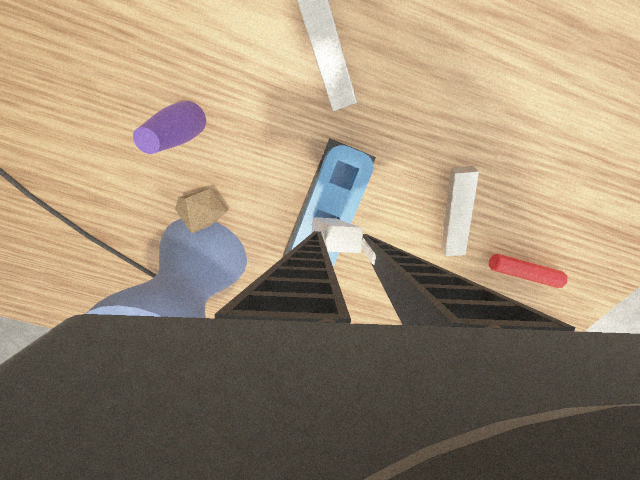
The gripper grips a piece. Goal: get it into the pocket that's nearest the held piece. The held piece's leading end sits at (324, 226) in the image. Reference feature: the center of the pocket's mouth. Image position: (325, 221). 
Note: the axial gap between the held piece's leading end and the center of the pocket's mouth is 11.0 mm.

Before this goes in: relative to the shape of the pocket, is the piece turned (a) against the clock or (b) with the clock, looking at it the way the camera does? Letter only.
a
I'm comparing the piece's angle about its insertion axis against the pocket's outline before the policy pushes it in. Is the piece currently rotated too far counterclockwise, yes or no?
Yes.
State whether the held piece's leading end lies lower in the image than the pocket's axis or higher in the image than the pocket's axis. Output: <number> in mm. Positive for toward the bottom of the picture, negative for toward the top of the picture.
+1.5
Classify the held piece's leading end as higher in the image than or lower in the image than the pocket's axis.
lower
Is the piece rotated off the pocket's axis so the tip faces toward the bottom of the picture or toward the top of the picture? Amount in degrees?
down, 8.4°
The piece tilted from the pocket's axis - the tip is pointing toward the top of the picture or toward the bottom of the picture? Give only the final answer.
down
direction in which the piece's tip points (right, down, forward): [-0.11, -0.10, 0.99]
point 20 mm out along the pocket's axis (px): (327, 227)
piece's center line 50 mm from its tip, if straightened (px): (329, 243)
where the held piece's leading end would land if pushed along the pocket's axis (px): (323, 223)
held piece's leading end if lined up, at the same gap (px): (326, 224)
